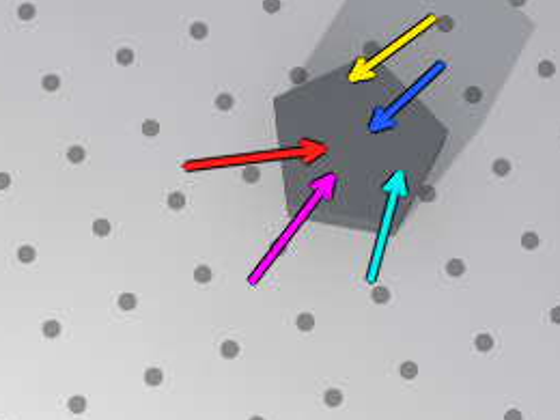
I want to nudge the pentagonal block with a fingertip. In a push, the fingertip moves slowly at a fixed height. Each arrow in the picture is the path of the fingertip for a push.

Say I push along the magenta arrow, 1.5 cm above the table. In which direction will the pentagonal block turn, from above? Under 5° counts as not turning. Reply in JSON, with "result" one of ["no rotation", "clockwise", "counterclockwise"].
{"result": "no rotation"}
